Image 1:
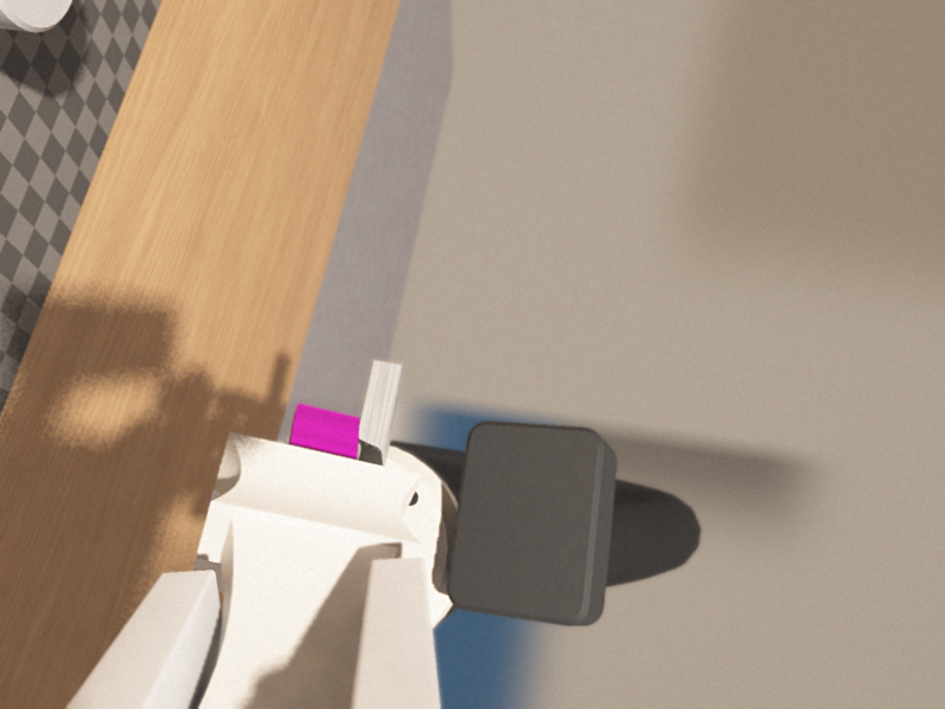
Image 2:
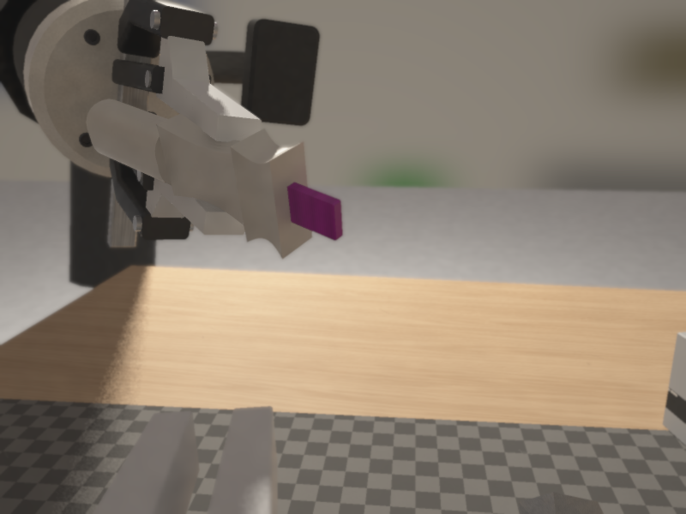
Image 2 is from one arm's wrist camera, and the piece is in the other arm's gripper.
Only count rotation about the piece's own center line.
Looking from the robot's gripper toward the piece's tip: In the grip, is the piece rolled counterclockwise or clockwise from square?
Clockwise
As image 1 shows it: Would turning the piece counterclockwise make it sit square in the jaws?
Yes
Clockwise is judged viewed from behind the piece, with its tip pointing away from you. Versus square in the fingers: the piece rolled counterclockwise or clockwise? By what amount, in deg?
Clockwise, 21.9°
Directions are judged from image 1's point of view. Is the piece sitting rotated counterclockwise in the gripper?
No
